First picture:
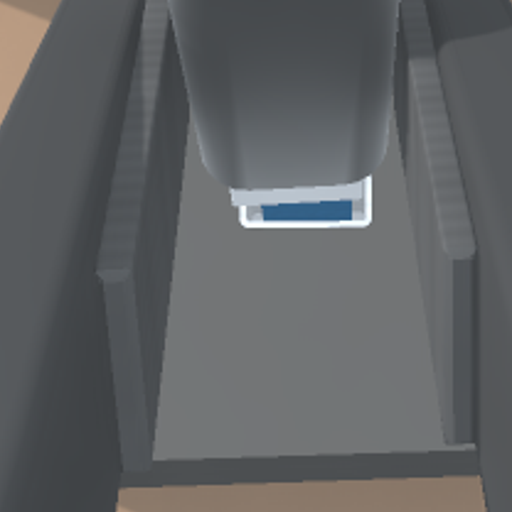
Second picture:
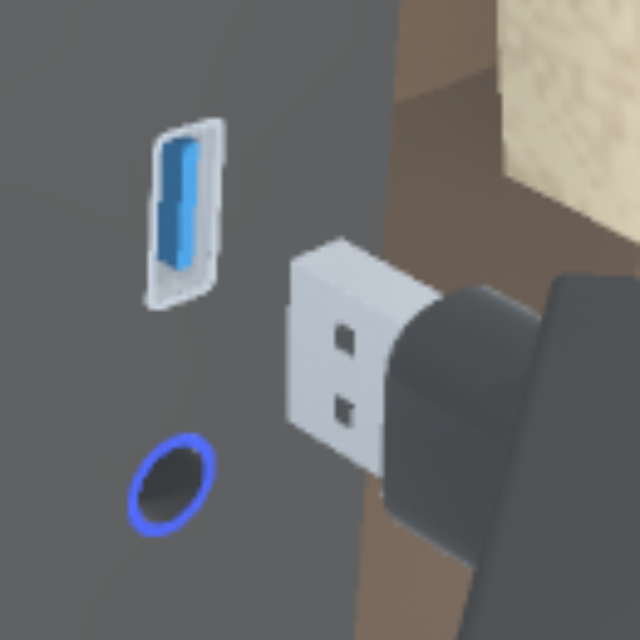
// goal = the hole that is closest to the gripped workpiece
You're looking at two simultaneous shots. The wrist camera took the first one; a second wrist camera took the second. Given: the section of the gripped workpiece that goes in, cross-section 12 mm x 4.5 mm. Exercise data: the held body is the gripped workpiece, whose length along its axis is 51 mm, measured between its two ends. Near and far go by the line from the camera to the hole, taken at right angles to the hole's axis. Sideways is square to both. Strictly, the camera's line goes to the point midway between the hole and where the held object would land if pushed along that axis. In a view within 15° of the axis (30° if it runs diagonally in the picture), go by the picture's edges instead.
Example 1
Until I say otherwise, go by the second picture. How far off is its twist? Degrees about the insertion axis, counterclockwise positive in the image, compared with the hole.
+3

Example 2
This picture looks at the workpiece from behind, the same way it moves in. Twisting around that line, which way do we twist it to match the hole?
Clockwise.

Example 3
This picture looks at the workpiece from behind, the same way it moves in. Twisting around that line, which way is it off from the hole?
Counterclockwise.

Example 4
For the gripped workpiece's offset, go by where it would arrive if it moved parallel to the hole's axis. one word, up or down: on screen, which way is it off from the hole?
down

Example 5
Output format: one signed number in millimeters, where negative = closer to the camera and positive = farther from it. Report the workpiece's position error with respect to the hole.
-3.7

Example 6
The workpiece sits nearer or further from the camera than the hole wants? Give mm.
Nearer, 3.7 mm.
